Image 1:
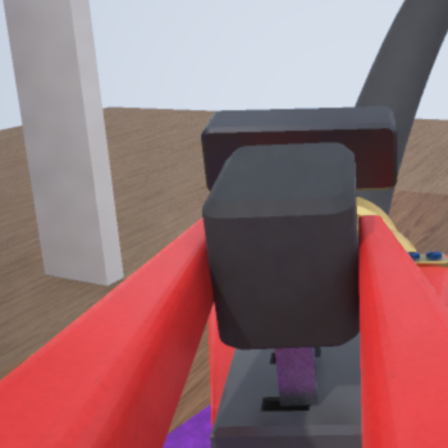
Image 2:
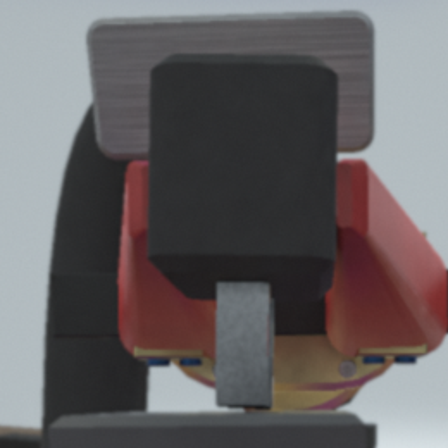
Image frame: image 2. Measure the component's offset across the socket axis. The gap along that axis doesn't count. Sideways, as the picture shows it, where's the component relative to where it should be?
Too far left
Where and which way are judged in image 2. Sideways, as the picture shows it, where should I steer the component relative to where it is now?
Further right
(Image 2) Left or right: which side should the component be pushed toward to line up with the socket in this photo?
right
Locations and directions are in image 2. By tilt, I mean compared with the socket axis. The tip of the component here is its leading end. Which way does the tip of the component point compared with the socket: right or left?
Left
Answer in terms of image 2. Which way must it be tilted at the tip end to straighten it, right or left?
right
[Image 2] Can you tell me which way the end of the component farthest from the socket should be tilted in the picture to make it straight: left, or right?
Left
